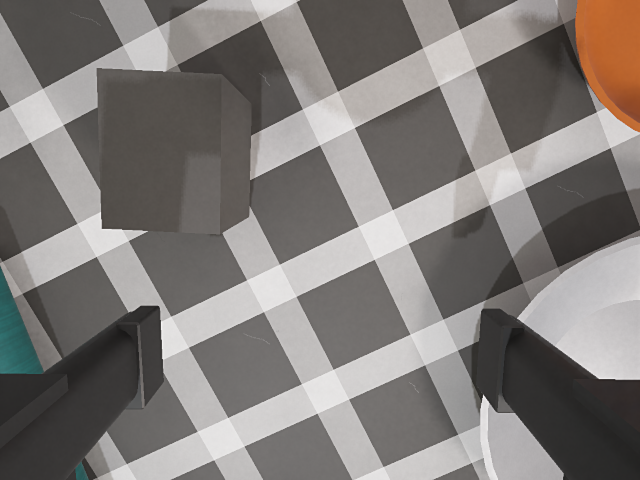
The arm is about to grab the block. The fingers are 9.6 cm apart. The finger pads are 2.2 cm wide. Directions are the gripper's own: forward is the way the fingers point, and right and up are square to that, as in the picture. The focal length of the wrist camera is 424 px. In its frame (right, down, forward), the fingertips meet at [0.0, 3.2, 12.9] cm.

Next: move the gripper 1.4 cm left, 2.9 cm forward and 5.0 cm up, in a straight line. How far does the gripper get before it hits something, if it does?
About 2.7 cm

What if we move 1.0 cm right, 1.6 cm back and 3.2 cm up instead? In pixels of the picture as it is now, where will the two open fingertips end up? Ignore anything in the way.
[173, 252] and [548, 255]

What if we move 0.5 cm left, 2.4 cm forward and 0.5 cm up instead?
[172, 306] and [440, 308]

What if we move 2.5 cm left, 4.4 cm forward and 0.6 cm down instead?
[142, 316] and [376, 318]

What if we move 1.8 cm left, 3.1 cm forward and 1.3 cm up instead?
[145, 279] and [402, 281]

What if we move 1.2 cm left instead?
[123, 344] and [438, 347]

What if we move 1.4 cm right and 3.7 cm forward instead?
[234, 307] and [480, 309]

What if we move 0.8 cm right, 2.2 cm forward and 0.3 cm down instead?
[209, 329] and [478, 331]

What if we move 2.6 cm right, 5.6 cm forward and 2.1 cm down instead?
[271, 339] and [488, 341]
